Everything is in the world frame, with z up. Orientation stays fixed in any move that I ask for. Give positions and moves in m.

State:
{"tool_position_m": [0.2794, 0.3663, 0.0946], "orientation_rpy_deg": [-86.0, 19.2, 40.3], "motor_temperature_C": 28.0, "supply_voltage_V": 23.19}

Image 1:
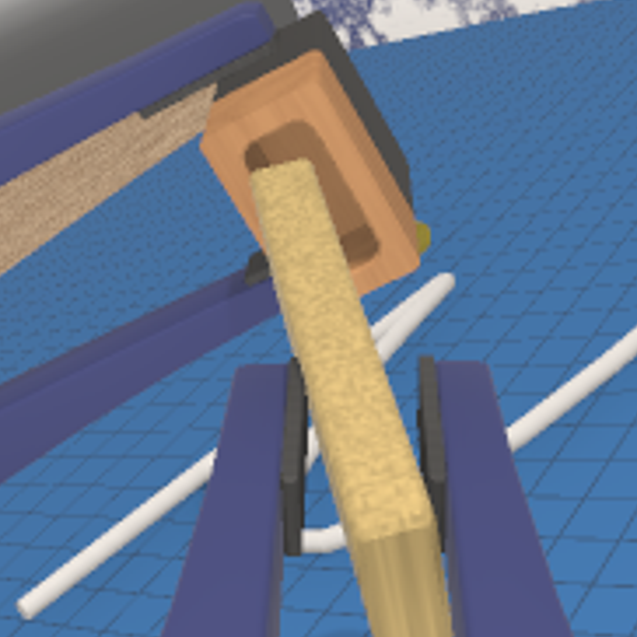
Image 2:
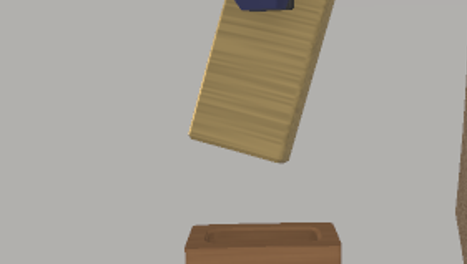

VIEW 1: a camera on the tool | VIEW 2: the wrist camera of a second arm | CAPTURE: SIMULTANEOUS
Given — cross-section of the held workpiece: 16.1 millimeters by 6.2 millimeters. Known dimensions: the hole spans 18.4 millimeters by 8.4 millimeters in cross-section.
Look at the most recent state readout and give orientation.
[-86.0, 19.2, 40.3]
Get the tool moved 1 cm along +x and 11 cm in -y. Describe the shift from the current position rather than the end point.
[0.0100, -0.1100, 0.0000]
